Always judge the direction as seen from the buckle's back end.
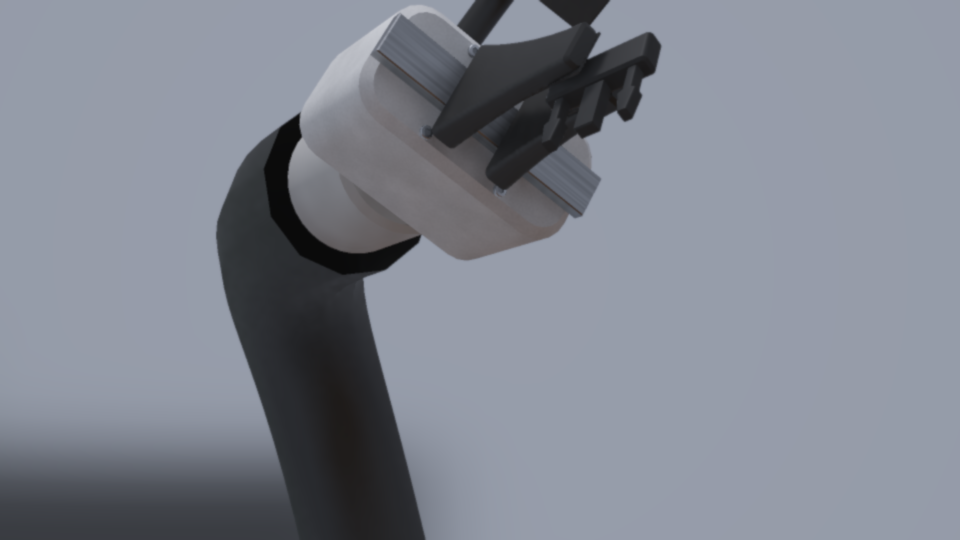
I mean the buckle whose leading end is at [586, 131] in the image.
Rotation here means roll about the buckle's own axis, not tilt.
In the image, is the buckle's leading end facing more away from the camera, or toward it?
toward
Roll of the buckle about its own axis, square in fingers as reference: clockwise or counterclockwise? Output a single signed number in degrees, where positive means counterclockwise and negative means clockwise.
13
